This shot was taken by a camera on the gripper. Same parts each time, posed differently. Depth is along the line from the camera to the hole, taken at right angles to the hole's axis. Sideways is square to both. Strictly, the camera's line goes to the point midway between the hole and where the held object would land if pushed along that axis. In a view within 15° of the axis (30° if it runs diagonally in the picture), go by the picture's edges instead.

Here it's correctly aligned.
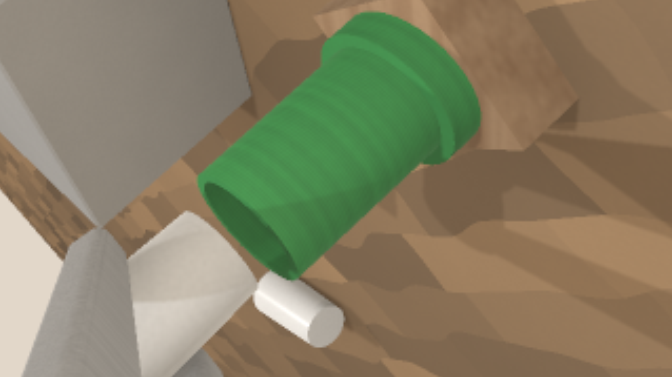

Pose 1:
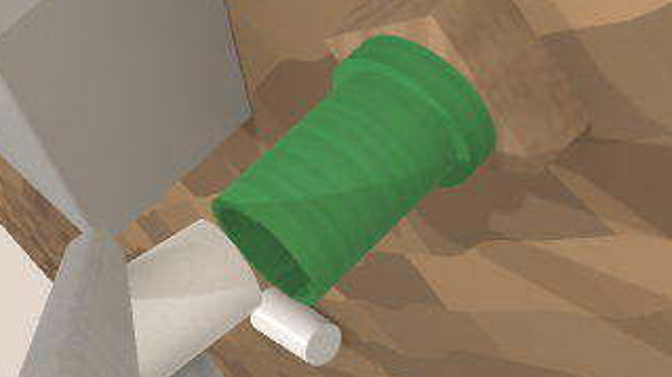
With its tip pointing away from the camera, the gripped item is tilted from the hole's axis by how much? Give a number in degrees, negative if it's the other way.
+4
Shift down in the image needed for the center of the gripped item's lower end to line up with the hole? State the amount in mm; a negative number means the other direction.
+1.9
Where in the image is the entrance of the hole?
[262, 252]

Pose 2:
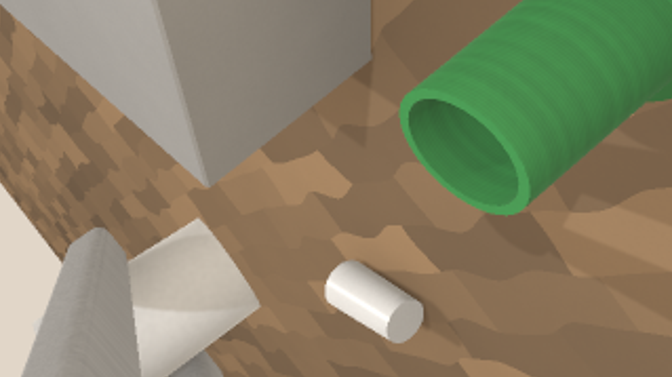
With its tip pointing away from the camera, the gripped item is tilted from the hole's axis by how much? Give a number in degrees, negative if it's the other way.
-9
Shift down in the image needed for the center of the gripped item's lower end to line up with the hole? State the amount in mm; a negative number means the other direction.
+7.3
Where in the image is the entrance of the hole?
[460, 152]

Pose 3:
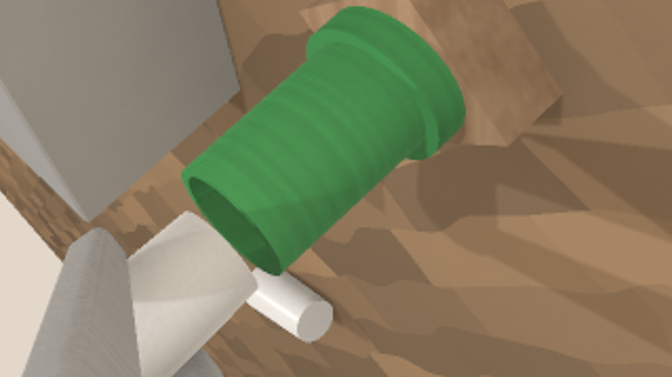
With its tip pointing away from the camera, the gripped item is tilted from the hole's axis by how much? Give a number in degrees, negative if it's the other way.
0
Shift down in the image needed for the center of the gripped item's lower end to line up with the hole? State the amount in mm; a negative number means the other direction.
-1.8
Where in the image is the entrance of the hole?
[229, 222]

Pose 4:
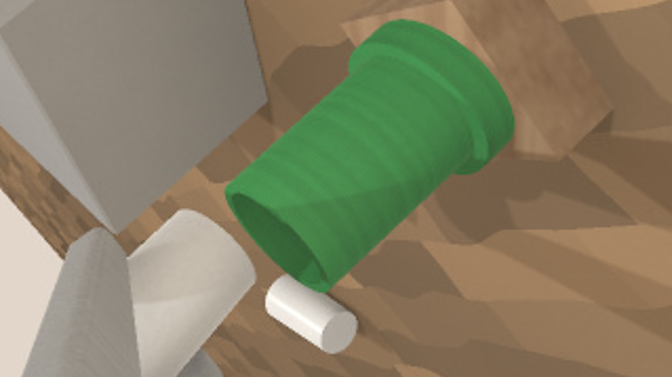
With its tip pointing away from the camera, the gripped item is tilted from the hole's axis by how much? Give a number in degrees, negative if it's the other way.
+9
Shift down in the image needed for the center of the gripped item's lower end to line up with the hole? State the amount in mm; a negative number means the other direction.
+4.2
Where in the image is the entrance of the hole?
[275, 239]

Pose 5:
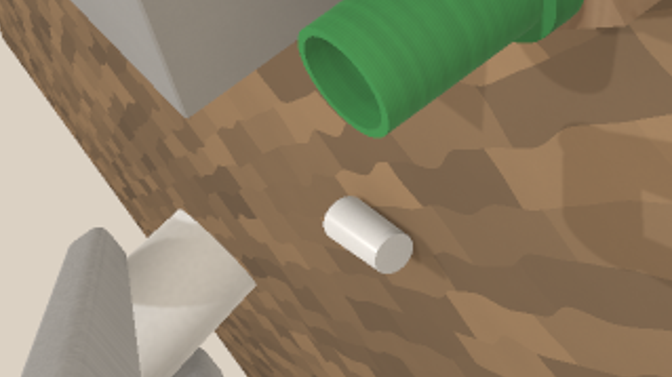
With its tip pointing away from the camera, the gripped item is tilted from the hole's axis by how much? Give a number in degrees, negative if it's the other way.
-3
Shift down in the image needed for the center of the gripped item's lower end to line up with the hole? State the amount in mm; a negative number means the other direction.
-7.4
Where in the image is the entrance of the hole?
[341, 83]

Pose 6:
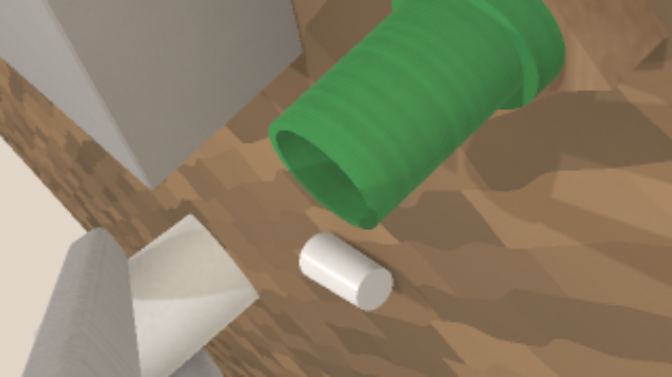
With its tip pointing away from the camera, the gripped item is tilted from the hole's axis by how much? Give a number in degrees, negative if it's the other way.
-5
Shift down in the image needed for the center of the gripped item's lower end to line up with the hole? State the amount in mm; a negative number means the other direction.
+1.0
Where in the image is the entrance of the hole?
[320, 176]

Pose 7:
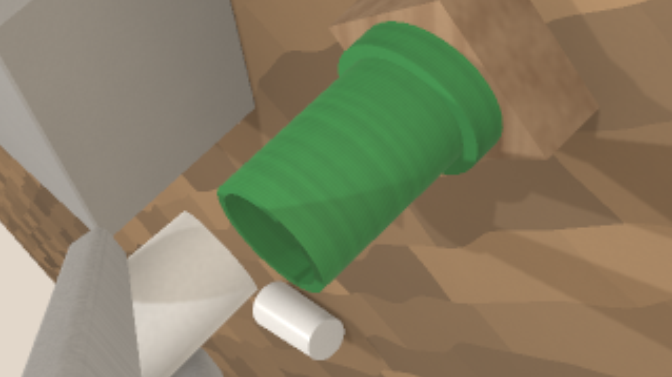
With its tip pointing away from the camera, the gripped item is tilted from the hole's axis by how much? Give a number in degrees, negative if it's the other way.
-7
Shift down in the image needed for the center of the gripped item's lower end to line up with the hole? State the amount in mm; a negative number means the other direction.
+3.0
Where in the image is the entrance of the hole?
[268, 239]
